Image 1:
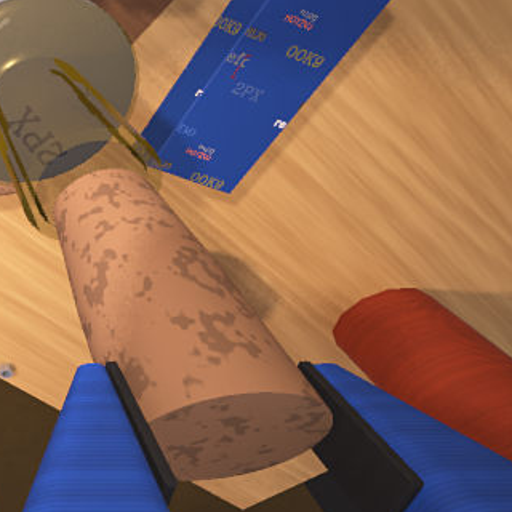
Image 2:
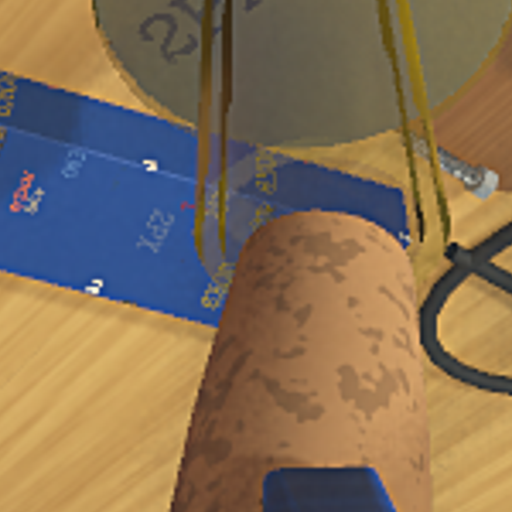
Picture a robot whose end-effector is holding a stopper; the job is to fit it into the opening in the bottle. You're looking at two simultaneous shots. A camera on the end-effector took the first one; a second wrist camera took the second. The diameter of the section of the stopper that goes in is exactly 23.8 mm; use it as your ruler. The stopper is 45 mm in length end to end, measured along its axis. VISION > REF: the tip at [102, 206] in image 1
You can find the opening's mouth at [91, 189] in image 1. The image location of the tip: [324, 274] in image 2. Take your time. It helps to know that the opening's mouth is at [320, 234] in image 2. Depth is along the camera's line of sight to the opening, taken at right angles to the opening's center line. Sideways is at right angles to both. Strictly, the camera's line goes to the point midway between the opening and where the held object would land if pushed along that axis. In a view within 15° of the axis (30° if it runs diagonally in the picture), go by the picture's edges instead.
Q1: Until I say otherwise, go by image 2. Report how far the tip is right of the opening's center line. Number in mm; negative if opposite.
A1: 0
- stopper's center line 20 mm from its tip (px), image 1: [143, 286]
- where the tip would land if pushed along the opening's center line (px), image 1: [91, 189]
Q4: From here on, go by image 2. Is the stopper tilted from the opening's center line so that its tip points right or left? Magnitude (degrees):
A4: 7.1° right
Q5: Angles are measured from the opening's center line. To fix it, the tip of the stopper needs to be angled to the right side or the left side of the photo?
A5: It needs to be angled to the left side.
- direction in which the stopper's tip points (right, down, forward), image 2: [0.15, -0.62, 0.77]
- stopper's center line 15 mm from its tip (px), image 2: [314, 379]
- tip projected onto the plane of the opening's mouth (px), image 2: [321, 234]
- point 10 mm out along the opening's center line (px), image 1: [109, 217]
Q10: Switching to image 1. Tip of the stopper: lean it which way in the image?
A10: Left
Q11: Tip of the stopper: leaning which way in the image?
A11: Right
